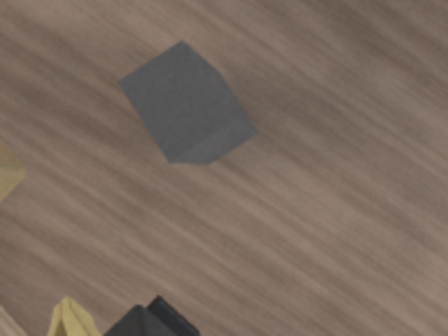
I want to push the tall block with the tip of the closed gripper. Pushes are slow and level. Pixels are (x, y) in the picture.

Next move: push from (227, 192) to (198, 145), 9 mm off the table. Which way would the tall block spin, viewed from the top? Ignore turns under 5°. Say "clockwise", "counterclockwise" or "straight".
clockwise
